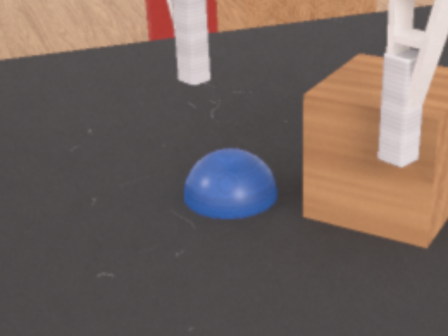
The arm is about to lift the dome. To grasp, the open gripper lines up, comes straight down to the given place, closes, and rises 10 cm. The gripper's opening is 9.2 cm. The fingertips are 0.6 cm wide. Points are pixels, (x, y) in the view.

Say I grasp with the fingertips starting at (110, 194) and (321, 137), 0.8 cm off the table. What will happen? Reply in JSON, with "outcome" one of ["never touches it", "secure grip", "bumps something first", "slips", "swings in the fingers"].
{"outcome": "slips"}
